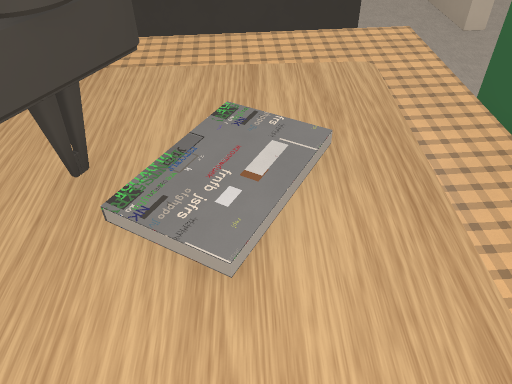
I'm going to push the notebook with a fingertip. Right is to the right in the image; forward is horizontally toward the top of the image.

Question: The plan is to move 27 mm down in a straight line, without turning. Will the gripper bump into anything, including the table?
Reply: Yes
